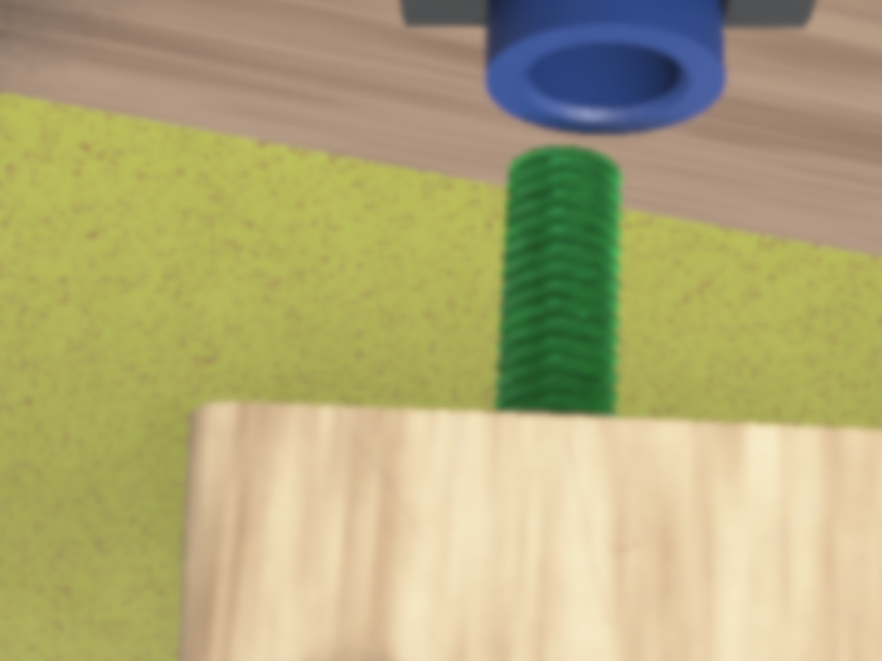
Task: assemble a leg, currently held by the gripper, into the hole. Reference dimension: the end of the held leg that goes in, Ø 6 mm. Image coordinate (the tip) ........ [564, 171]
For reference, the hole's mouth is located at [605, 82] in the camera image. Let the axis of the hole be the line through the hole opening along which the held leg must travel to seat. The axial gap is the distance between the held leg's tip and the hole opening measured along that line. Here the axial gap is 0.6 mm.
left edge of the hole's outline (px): [528, 83]
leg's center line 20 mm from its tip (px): [550, 561]
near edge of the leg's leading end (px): [564, 142]
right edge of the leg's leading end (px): [622, 172]
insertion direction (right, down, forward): [0.02, -0.86, 0.51]
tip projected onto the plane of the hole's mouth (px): [564, 159]
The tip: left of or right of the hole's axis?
left
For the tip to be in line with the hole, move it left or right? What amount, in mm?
right, 2.0 mm
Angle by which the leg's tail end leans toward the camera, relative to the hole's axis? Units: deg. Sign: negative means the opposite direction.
4
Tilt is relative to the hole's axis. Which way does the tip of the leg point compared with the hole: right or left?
Right
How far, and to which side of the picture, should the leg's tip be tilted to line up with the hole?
2° to the left
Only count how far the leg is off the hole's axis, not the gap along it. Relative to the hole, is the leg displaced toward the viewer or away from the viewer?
Away from the viewer
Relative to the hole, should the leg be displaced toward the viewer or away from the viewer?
Toward the viewer
